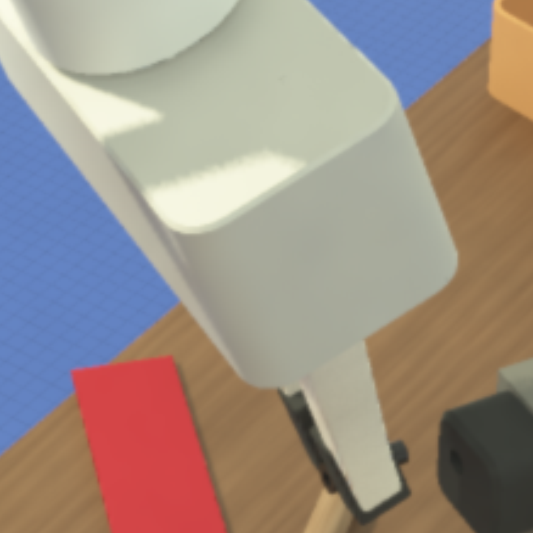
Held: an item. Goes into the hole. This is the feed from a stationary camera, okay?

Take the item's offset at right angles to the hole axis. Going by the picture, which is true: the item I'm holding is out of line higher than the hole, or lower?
higher
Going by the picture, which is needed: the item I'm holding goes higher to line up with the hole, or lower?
lower
